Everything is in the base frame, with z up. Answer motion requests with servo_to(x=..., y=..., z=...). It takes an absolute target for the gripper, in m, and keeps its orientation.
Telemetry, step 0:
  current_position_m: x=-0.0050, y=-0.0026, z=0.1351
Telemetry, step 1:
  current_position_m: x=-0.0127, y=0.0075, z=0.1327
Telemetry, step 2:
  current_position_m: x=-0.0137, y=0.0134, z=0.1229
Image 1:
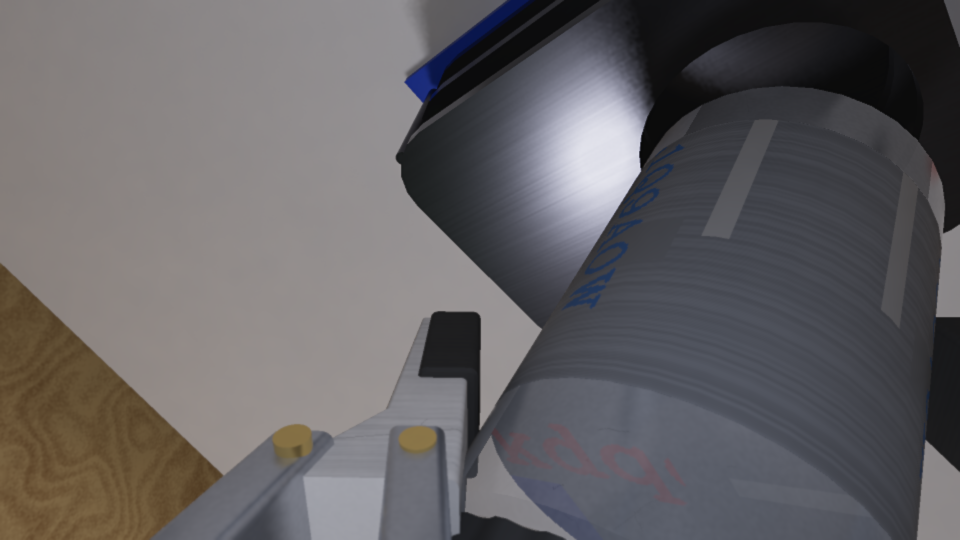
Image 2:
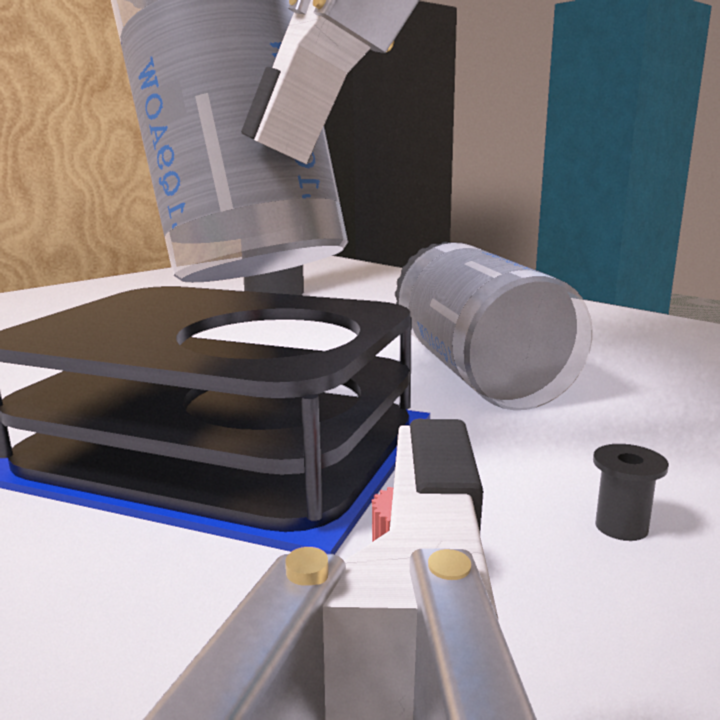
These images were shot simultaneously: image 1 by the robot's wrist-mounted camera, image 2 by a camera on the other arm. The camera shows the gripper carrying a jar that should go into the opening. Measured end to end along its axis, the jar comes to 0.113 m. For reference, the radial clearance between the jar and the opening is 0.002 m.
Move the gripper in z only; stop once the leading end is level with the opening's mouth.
servo_to(x=-0.0137, y=0.0134, z=0.0994)
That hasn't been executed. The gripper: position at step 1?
x=-0.0127, y=0.0075, z=0.1327
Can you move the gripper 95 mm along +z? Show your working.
Now at x=-0.0137, y=0.0134, z=0.1229
Move by x=0.0000, y=0.0000, z=0.0950
x: -0.0137 + 0.0000 = -0.0137
y: 0.0134 + 0.0000 = 0.0134
z: 0.1229 + 0.0950 = 0.2179
Answer: servo_to(x=-0.0137, y=0.0134, z=0.2179)
